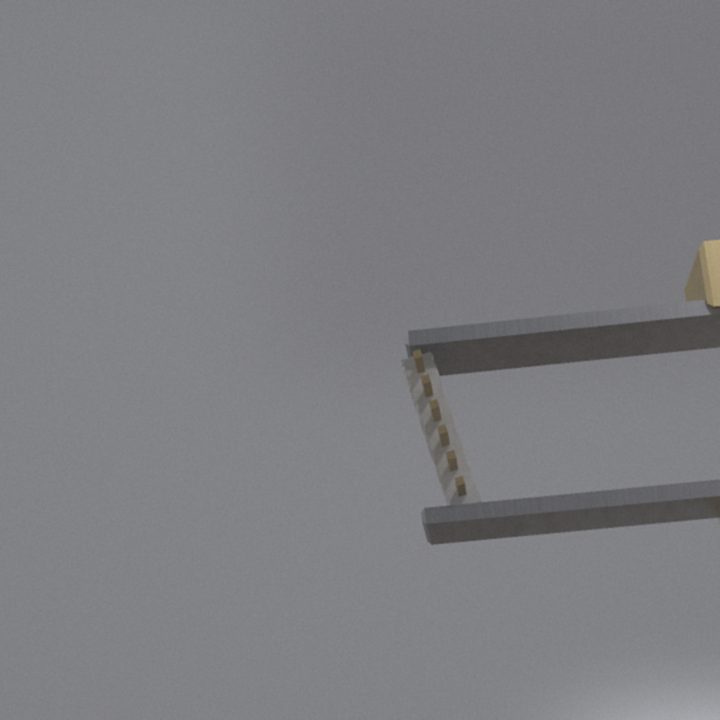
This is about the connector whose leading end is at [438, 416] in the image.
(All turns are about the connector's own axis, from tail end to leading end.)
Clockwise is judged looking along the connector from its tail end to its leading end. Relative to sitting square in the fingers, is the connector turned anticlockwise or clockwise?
clockwise
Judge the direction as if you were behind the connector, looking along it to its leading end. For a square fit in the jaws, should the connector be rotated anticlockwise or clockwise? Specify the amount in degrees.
12° anticlockwise
